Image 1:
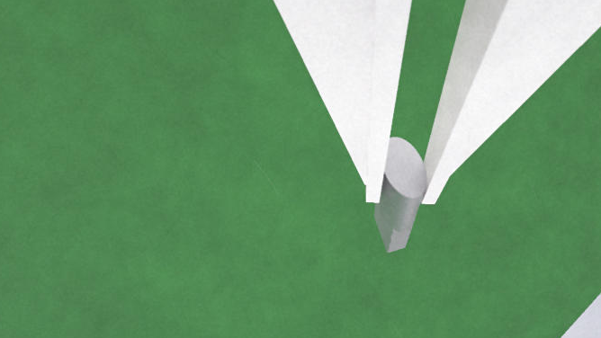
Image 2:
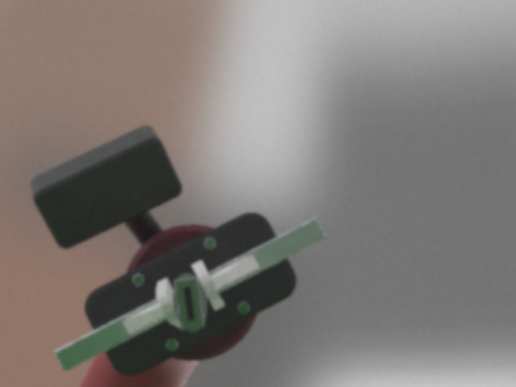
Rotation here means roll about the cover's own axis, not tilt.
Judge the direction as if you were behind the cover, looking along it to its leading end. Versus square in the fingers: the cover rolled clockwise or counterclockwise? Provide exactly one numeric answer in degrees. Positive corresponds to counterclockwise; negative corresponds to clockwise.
19

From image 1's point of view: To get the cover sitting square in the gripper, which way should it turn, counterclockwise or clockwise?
clockwise
